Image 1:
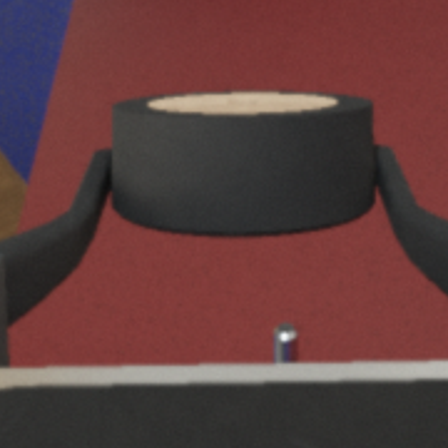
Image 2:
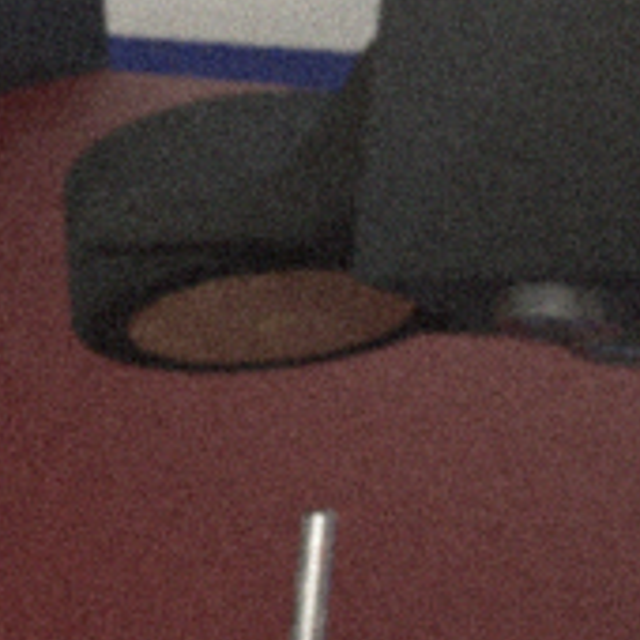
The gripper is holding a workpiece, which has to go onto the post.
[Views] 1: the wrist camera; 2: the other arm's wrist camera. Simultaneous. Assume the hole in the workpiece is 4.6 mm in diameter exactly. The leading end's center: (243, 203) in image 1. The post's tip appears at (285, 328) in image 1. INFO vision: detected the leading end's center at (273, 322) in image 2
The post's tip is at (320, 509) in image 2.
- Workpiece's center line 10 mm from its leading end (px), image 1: (242, 127)
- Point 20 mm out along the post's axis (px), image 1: (285, 187)
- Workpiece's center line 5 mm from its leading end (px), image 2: (267, 269)
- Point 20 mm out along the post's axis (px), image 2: (342, 290)
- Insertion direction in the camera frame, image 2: [-0.10, 0.99, -0.13]
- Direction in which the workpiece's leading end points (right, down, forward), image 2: [0.11, 0.95, -0.28]
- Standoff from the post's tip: 16 mm
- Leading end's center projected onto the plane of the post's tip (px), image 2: (253, 503)
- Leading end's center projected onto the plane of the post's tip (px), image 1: (245, 313)

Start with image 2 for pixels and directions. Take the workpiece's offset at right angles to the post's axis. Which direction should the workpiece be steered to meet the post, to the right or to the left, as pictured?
It should be steered to the right.

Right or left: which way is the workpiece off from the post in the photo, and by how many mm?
Left, 6 mm

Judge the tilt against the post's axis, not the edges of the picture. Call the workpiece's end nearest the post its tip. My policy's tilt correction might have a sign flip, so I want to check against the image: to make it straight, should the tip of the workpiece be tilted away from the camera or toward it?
The tip should be tilted away from the camera.

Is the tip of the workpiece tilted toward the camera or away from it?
toward

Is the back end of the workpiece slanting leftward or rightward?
It slants leftward.

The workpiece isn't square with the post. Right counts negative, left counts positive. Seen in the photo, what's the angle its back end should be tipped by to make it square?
-12°

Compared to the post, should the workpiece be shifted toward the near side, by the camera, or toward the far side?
Toward the far side, 2 mm.

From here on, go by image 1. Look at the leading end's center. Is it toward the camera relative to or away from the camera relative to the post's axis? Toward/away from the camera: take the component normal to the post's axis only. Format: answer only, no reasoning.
Away

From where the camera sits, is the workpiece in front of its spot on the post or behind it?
behind
